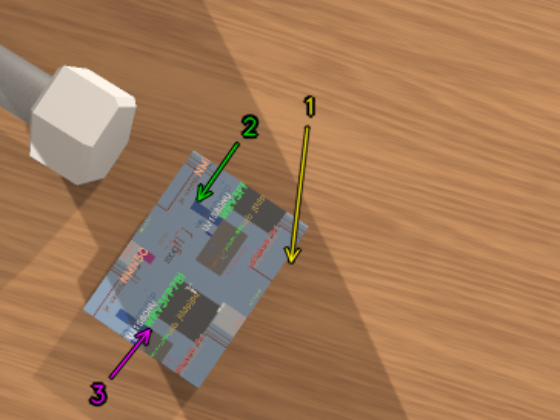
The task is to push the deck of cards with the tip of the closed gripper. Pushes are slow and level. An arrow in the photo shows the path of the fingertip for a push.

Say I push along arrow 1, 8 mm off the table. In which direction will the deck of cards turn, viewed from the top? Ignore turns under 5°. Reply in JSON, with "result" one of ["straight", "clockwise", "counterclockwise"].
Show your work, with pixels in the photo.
The push goes from [307, 127] to [291, 261].
In the photo, it goes mostly down.
The center of mass is at [195, 271].
The push's line passes right of the center of mass.
Pushing down, right of the center of mass, turns it clockwise.
Answer: {"result": "clockwise"}
